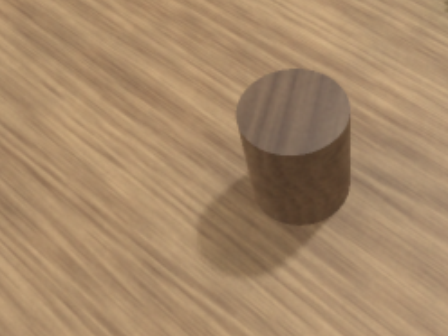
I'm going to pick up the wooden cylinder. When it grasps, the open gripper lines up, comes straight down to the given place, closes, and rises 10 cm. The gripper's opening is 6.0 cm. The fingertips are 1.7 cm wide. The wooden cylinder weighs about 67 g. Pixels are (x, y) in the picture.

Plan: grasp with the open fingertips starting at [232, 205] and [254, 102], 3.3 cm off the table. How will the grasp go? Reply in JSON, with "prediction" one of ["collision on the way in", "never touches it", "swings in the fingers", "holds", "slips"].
{"prediction": "slips"}
